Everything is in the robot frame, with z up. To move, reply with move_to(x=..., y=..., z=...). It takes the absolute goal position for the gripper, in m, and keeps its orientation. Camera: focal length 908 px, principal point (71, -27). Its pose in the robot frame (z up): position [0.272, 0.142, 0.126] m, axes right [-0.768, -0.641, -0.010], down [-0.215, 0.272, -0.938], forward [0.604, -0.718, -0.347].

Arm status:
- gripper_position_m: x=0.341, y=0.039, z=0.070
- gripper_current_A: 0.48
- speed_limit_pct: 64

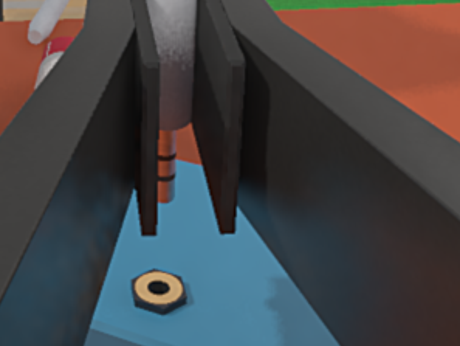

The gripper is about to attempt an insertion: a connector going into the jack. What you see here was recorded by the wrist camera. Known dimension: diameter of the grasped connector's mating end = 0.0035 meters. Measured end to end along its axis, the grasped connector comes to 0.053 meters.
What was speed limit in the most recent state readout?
64%
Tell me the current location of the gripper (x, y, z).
x=0.341, y=0.039, z=0.070
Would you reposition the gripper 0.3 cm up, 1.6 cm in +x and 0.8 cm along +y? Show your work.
Now at x=0.341, y=0.039, z=0.070
Move by x=0.016, y=0.008, z=0.003
x: 0.341 + 0.016 = 0.357
y: 0.039 + 0.008 = 0.047
z: 0.070 + 0.003 = 0.073
=> move_to(x=0.357, y=0.047, z=0.073)
